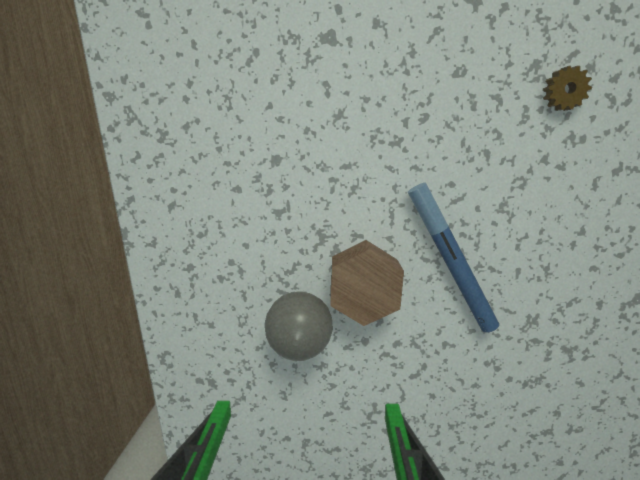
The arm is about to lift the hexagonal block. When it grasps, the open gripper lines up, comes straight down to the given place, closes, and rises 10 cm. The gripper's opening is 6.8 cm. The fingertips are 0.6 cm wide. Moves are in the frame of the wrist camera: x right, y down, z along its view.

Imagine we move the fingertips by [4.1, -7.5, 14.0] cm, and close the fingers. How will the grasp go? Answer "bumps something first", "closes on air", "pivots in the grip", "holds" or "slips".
slips
